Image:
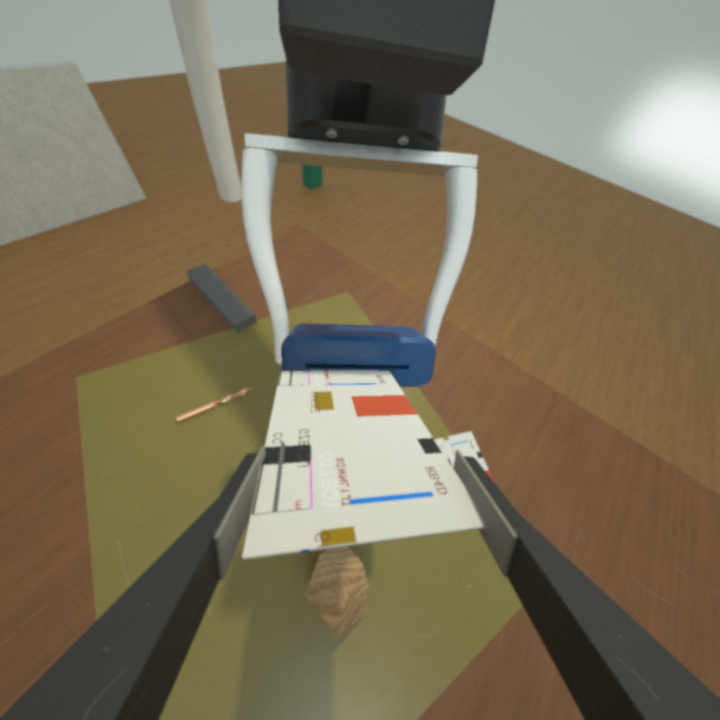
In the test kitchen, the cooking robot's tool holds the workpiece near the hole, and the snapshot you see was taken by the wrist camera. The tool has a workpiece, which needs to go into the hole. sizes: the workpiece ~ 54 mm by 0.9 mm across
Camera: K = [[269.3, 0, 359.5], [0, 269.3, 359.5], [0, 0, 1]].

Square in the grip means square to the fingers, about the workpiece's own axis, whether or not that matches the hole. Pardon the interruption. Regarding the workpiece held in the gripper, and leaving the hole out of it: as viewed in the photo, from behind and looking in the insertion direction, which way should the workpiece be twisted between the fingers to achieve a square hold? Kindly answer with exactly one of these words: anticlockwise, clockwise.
anticlockwise
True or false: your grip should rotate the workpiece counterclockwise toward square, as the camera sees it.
True
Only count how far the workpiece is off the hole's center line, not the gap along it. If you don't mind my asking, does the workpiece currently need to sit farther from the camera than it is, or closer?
farther
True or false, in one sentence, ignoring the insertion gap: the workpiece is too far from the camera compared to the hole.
False, it is not too far from the camera.
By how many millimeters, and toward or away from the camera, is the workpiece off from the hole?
2.1 mm toward the camera.
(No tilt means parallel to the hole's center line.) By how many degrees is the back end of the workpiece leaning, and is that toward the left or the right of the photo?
4.9°, toward the right.
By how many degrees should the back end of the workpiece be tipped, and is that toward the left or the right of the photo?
4.9°, toward the left.
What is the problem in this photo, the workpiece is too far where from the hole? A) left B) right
A
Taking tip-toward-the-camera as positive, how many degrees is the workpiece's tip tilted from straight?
5.9 degrees
